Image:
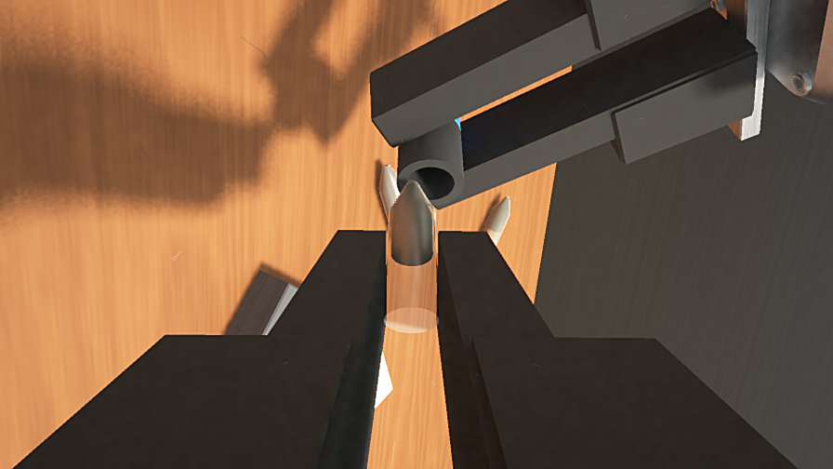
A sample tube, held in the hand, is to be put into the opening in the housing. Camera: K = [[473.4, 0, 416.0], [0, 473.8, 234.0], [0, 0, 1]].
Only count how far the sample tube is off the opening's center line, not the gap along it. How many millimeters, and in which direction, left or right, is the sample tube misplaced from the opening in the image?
5.0 mm, left
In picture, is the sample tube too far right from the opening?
No
